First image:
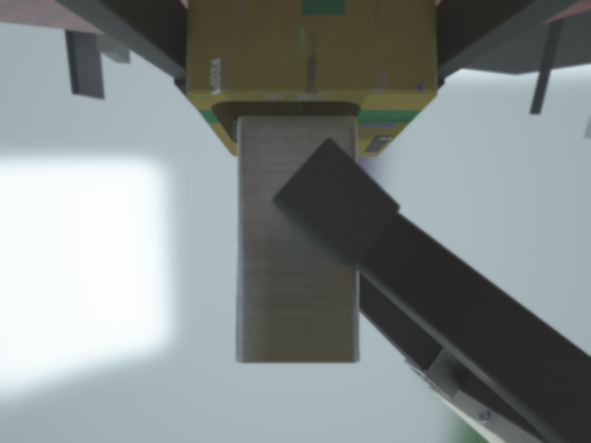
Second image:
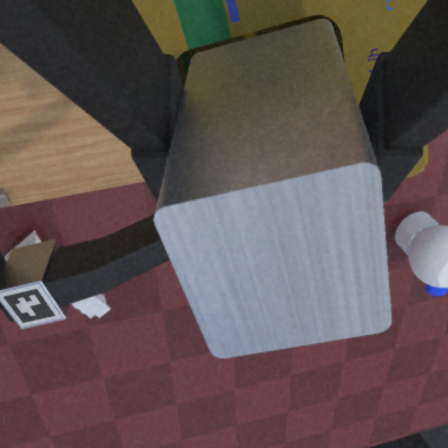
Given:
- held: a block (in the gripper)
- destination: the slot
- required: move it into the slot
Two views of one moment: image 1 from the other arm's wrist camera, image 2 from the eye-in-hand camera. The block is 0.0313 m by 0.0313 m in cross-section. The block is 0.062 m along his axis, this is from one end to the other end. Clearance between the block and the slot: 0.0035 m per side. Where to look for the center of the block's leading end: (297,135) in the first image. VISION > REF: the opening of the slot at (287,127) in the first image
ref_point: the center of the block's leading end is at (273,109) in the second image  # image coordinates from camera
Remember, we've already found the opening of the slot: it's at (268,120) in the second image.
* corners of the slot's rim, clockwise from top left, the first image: (205,101), (365,101), (342,145), (234,145)
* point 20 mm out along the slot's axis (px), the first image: (287,194)
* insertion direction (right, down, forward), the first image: [0.00, -1.00, 0.05]
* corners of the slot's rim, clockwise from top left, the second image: (165,56), (338,8), (357,174), (214,206)
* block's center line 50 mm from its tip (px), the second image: (280,232)
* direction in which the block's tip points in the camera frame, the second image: [0.01, -0.73, 0.69]
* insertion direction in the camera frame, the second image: [0.01, -0.73, 0.69]
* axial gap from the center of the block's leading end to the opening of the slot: 1.7 mm
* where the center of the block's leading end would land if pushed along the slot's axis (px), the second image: (272,106)
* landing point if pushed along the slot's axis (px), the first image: (297,129)
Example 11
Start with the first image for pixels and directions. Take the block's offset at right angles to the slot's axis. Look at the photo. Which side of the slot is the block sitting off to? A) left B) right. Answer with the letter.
B
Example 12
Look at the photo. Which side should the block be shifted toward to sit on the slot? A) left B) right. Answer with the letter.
A
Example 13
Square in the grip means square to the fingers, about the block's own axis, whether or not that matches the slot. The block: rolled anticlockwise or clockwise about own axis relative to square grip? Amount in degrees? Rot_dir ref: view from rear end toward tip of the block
anticlockwise, 13.3°
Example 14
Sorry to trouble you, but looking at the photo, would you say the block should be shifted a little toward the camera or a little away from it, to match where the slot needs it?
toward
